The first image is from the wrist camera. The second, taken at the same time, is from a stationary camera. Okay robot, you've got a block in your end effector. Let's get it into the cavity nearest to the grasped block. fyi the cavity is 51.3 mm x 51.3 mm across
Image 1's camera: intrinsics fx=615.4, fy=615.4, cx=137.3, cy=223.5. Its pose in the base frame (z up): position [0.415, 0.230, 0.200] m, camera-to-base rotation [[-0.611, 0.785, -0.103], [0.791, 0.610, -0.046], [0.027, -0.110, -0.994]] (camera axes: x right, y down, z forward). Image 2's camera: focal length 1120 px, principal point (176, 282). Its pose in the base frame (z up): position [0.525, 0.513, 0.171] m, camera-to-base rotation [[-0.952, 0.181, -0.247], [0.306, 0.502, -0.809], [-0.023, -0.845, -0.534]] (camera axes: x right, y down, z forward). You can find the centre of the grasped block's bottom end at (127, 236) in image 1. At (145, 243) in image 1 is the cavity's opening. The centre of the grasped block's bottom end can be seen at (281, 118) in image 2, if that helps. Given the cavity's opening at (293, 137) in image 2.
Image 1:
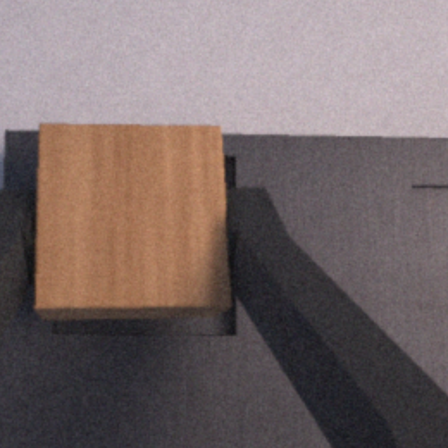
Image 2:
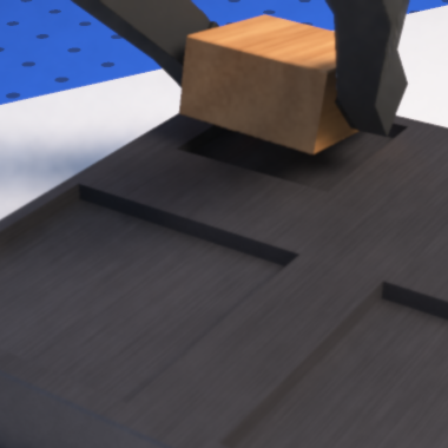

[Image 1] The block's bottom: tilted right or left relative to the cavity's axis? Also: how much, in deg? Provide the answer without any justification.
left, 3°
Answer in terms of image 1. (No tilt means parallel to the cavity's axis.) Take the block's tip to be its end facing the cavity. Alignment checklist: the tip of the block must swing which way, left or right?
right
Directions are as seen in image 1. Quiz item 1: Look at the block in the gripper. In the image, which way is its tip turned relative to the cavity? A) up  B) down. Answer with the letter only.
B
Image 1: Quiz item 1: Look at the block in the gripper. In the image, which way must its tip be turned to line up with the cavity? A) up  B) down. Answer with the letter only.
A
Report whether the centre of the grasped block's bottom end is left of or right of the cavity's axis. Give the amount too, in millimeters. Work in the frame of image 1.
left, 5.4 mm
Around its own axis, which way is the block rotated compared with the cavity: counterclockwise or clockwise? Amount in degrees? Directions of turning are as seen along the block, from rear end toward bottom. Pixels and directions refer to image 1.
counterclockwise, 1°
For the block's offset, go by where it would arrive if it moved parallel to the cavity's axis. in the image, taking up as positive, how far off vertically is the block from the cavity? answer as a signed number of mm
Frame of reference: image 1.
+1.6 mm
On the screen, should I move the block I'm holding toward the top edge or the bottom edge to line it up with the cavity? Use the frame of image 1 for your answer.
bottom
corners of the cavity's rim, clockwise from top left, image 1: (57, 152), (235, 155), (236, 335), (52, 334)
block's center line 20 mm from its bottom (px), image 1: (131, 216)
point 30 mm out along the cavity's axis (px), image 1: (150, 233)
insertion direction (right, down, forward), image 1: [-0.03, 0.11, 0.99]
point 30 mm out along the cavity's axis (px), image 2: (297, 42)
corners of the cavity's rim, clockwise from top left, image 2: (175, 149), (265, 92), (408, 126), (327, 192)
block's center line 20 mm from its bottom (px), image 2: (291, 53)
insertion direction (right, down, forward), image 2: [0.02, 0.85, 0.53]
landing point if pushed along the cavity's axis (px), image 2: (281, 131)
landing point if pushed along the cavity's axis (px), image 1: (126, 237)
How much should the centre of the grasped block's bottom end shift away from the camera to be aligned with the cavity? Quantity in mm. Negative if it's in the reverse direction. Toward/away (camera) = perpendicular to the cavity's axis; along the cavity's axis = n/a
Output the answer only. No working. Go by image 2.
-4.0
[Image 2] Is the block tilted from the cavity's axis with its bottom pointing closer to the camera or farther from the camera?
closer
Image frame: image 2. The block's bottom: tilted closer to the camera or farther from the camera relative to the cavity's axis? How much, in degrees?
closer, 7°
